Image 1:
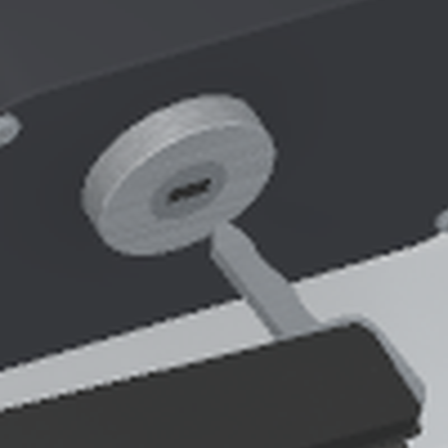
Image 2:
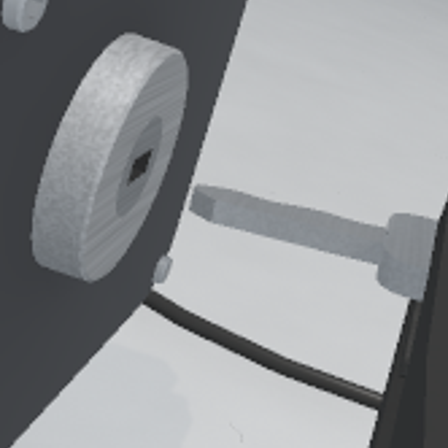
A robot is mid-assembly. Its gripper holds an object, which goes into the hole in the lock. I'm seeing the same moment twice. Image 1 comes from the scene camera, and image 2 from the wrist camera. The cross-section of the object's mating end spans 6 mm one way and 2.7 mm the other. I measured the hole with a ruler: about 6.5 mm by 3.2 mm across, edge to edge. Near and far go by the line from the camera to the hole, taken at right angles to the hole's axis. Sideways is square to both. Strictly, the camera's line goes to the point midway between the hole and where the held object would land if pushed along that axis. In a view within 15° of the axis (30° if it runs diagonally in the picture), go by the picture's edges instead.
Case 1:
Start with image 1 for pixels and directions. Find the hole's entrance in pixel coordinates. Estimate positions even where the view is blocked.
[188, 191]
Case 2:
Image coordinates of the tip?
[219, 228]
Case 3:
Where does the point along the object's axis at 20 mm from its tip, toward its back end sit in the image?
[295, 326]
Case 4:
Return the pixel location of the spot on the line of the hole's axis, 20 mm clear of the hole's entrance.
[255, 296]
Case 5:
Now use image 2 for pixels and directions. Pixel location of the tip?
[192, 197]
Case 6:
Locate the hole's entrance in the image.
[139, 166]
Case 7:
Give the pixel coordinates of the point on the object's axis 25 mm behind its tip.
[405, 251]
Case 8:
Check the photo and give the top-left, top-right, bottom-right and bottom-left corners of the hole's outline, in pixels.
[133, 160], [153, 147], [145, 172], [125, 186]
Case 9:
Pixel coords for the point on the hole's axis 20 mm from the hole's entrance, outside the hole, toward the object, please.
[310, 226]
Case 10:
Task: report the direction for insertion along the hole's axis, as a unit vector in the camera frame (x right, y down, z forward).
[-0.94, -0.34, -0.06]
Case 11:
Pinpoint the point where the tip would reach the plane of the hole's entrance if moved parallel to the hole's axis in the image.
[140, 178]
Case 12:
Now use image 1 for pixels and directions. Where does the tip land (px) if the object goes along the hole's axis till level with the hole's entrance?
[198, 196]
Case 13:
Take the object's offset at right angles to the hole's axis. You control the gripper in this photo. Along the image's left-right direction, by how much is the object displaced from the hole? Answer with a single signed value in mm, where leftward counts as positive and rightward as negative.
-0.8 mm
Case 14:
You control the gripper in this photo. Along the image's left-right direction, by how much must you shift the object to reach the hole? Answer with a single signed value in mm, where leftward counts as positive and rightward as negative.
+0.8 mm
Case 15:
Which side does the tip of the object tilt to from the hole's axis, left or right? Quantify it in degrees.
Left, 5°
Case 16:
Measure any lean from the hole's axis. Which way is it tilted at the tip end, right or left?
left
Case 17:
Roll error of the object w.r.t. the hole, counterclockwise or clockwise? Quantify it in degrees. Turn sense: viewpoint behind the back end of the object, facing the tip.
0°
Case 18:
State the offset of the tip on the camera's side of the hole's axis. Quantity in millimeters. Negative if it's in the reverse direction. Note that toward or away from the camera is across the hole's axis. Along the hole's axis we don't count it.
-2.7
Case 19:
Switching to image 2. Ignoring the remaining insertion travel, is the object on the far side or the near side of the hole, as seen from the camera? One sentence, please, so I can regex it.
It is on the far side.
